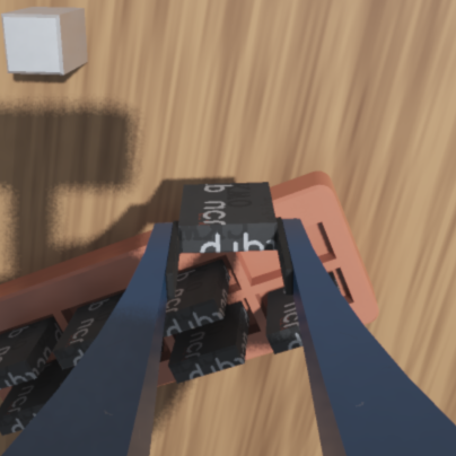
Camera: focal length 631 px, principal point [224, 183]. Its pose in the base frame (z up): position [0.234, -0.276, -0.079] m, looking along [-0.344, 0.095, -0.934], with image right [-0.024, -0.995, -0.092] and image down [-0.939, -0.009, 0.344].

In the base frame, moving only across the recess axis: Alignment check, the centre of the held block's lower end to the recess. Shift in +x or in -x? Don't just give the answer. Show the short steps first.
Move right ≈ 19.2 mm, along [-0.10, -1.00, 0.00]
Move away from the camera ≈ 27.4 mm, along [-1.00, 0.10, 0.00]
x: 19.2 × -0.1 + 27.4 × -1.0 = -29.3 mm
Answer: -x
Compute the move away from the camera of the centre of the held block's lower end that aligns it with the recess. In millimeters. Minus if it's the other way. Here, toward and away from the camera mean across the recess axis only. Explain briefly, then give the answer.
Leading end at [226, 194], recess at [285, 254]
Gap along the axis ≈ 22.3 mm
Pushed straight in, it lands at [232, 168]
Its miss has a component of 80.5 px toward the camera
Scale that way ≈ 2.94 px/mm
Offset = 80.5 / 2.94 = 27.4 mm
Answer: 27.4
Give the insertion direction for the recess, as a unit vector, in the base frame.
[0.00, 0.00, -1.00]
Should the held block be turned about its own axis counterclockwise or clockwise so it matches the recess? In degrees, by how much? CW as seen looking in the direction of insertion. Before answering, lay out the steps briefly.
Across its leading end, its midline runs from [187, 195] to [265, 193]
Matched to the recess, that would run from [190, 208] to [262, 180]
So it's rolled about 21° clockwise
Answer: Counterclockwise, 21°
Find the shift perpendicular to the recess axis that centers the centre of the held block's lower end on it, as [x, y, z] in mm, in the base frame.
[-29.2, -16.3, 0.0]
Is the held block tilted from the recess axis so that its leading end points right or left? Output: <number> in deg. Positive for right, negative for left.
-6
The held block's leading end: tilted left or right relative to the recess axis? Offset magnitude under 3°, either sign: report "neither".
Left
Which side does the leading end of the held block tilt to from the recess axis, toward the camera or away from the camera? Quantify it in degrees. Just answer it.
Toward, 1°
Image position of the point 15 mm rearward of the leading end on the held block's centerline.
[227, 217]
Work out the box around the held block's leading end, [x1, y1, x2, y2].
[186, 183, 265, 205]
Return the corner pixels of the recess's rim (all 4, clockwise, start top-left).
[235, 251], [321, 221], [336, 258], [251, 286]
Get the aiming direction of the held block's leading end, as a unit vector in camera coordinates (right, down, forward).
[-0.01, -0.37, 0.93]
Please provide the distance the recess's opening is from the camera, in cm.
20.4 cm
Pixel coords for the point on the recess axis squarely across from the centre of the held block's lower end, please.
[285, 289]
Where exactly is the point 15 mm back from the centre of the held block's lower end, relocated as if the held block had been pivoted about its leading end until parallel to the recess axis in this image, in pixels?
[221, 216]
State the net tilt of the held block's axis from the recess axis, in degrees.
6°
